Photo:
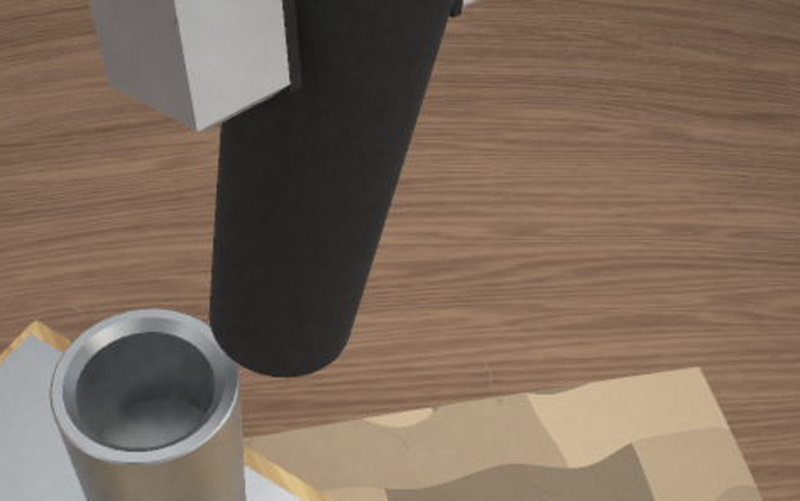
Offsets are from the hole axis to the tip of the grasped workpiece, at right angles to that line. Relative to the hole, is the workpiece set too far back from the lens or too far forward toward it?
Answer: Too far back from the lens, 4.3 mm.
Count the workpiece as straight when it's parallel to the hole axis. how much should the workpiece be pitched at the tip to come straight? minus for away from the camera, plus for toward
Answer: +6°
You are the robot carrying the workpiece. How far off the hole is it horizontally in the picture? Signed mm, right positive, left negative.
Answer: +25.1 mm
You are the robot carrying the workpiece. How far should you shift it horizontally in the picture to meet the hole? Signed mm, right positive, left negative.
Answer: -25.1 mm
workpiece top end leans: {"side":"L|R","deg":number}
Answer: {"side":"R","deg":5}
